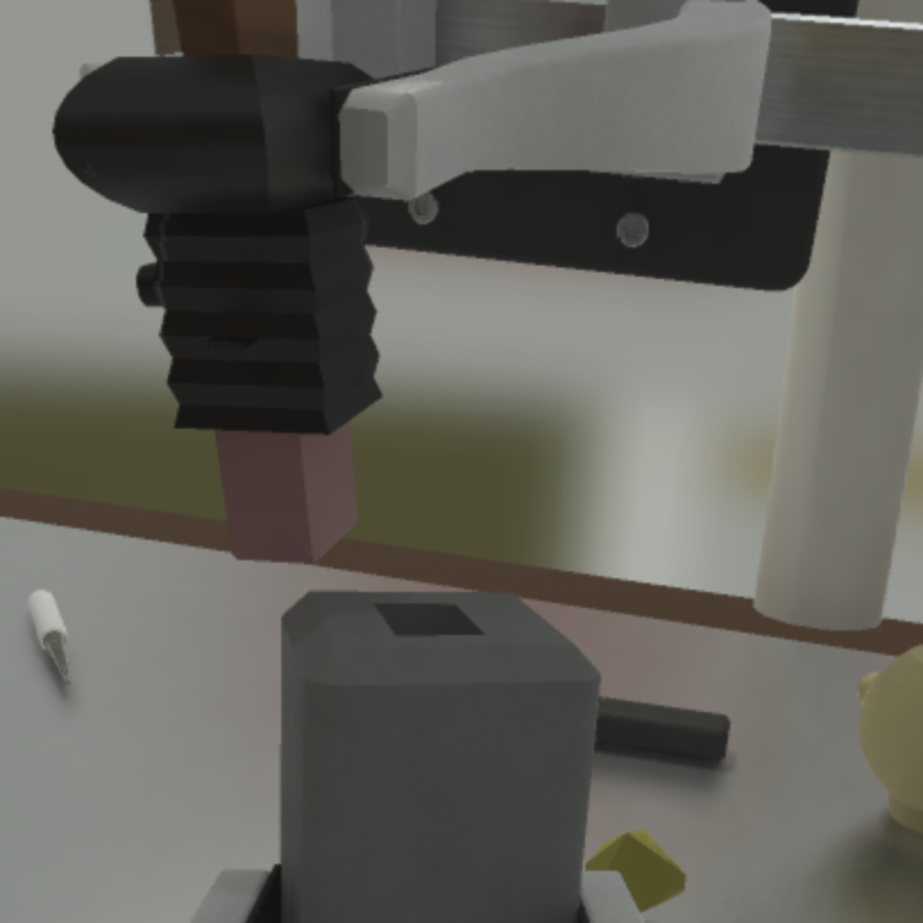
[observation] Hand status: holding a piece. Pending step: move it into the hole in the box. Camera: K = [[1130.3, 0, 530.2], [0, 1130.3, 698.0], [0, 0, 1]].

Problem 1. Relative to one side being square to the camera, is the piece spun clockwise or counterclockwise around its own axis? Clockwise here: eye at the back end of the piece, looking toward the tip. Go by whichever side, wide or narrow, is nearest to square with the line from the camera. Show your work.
Across its tip, its midline runs from (261, 538) to (334, 543)
Square to the camera, that would run from (258, 544) to (337, 537)
So it's rolled about 24° clockwise
=> Clockwise
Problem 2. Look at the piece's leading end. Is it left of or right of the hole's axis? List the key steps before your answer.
Tip at (298, 541), hole at (427, 618)
Gap along the axis ≈ 5.9 mm
Pushed straight in, it lands at (297, 606)
Its miss has a component of 130.3 px left
Scale that way ≈ 11.24 px/mm
Offset = 130.3 / 11.24 = 11.6 mm
=> Left
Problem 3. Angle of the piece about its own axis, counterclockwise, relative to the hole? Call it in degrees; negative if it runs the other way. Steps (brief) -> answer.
Across its tip, its midline runs from (261, 538) to (334, 543)
Matched to the hole, that would run from (258, 545) to (337, 536)
So it's rolled about 28° clockwise
=> -28
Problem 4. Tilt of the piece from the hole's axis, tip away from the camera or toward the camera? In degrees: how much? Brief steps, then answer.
If it were straight, the piece would be seen about 80° from end-on
It's seen about 71° from end-on
Its back end leans 80 - 71 = 9° toward the camera, so its tip points away from the camera
=> Away, 9°
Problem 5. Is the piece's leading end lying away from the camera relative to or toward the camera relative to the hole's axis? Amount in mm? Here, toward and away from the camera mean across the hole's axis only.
Away, 2.7 mm
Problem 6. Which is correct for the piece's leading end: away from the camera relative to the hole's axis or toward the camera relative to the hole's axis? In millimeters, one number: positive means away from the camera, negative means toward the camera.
2.7
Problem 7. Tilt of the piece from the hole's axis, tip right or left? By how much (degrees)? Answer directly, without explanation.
Right, 6°
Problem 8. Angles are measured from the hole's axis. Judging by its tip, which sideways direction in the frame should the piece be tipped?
Left
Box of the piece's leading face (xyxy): [236, 519, 355, 564]
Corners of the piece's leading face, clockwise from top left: (236, 559), (284, 519), (355, 524), (312, 564)
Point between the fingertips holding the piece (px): (235, 135)
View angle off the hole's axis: 76°
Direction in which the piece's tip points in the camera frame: [0.01, 0.89, 0.47]
